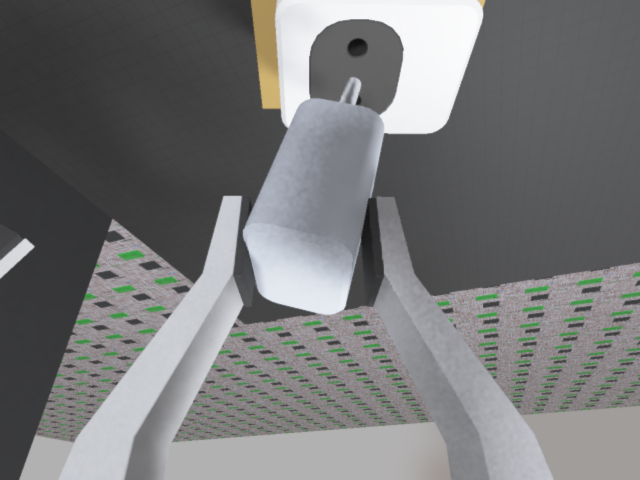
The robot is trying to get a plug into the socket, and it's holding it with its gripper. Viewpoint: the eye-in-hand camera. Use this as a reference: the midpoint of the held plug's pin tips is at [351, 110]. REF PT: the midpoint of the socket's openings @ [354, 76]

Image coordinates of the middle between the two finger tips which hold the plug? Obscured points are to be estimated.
[309, 216]
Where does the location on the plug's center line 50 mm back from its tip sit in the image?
[308, 244]
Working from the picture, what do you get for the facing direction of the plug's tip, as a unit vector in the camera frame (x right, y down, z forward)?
[0.25, -0.80, 0.55]
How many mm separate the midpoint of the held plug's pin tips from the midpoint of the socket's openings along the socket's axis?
15.3 mm
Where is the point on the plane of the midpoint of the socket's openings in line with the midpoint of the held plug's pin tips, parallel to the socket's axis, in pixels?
[348, 80]
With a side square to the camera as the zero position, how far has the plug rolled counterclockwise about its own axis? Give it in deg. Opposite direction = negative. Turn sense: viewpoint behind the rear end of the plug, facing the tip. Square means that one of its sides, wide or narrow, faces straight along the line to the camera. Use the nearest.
+10
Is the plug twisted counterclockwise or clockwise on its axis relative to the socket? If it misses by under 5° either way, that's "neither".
neither
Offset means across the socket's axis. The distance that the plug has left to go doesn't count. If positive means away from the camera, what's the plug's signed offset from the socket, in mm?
+1.1 mm
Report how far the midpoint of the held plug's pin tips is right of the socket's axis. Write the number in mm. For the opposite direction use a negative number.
-2.0
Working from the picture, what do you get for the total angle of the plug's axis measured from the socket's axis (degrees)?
15°
